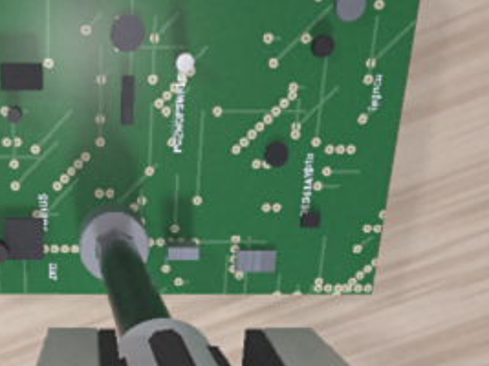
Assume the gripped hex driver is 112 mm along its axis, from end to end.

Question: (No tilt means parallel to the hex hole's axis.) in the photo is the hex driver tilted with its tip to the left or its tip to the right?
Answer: left
